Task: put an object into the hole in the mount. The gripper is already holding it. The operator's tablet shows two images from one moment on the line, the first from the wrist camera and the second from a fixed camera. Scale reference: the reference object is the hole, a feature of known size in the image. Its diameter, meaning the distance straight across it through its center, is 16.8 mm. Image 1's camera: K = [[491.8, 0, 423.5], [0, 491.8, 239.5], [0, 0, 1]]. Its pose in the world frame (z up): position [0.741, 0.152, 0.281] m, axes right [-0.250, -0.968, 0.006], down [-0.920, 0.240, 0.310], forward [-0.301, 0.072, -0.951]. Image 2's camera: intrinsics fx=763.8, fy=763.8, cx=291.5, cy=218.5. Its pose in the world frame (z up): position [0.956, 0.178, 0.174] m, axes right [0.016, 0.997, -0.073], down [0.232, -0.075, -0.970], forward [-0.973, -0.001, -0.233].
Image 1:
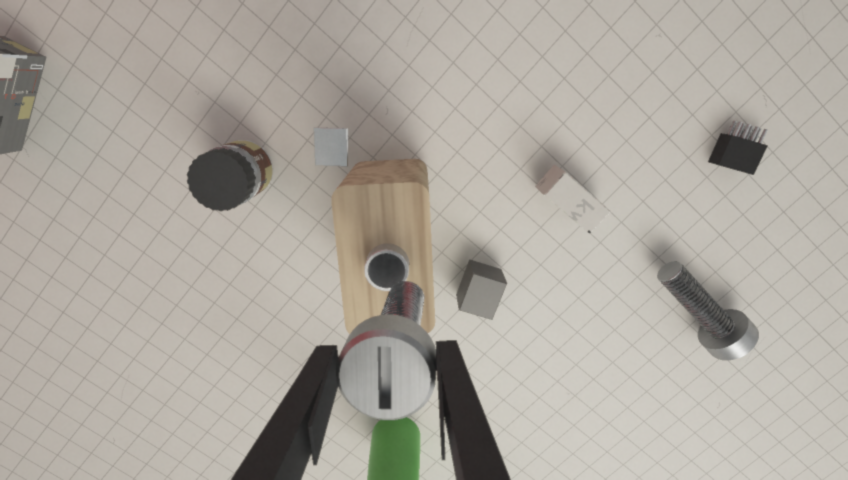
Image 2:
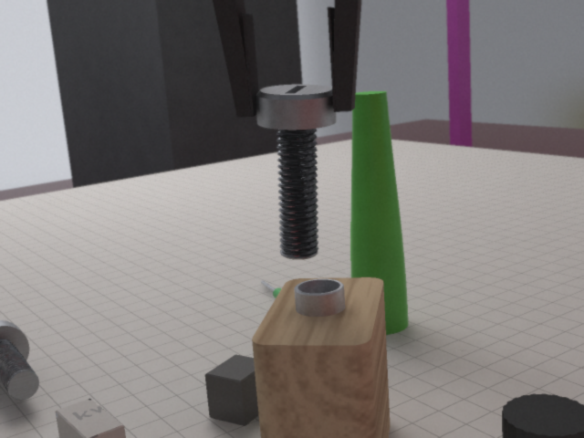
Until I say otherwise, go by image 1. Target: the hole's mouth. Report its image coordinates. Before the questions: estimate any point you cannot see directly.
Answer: (386, 270)
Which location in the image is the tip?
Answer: (406, 297)
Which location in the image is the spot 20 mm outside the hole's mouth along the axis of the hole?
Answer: (383, 289)
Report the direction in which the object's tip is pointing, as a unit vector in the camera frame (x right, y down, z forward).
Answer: [0.06, -0.25, 0.97]
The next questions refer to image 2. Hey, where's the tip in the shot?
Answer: (299, 253)
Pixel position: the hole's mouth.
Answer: (319, 286)
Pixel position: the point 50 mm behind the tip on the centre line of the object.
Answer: (296, 131)
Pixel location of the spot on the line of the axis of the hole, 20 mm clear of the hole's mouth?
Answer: (315, 237)
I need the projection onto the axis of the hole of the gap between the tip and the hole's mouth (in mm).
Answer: 11.4 mm
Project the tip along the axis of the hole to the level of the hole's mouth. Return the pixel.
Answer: (301, 280)
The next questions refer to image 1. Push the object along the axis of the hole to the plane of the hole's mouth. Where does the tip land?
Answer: (406, 286)
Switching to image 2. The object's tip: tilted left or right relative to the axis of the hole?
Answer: Left
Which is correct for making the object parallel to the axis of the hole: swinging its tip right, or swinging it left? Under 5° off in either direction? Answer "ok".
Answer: ok
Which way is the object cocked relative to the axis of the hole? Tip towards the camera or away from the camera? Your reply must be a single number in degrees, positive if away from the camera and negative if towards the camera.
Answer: +4.3
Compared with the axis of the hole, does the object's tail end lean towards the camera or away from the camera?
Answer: Towards
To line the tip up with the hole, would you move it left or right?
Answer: Right
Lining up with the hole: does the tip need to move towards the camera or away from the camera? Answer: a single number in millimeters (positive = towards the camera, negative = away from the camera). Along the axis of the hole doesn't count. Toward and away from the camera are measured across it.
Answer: +9.6
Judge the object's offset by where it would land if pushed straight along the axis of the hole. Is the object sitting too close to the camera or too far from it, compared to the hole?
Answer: Too far
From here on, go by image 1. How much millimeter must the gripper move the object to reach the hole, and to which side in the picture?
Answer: 9.9 mm to the left
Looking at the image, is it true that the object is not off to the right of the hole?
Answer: No
